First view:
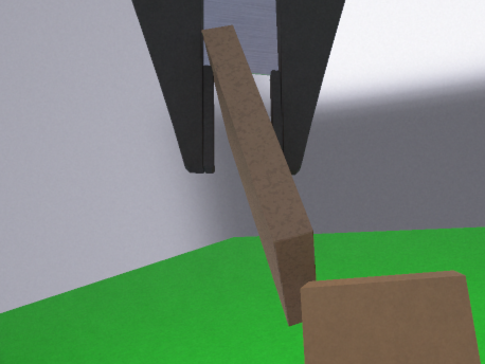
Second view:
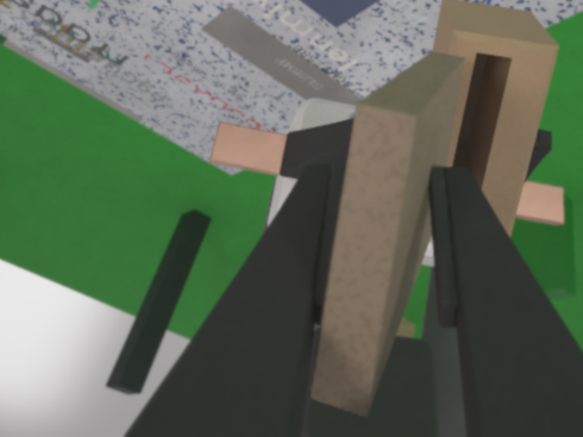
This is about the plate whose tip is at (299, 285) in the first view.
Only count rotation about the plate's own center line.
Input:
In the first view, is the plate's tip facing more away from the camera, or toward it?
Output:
toward
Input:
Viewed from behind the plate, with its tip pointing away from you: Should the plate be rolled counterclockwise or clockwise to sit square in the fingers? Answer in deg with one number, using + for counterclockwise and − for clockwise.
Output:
8.6
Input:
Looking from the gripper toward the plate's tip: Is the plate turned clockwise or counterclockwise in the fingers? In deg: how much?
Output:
8.6° clockwise
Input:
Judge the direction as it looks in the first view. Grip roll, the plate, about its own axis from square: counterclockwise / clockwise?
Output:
counterclockwise
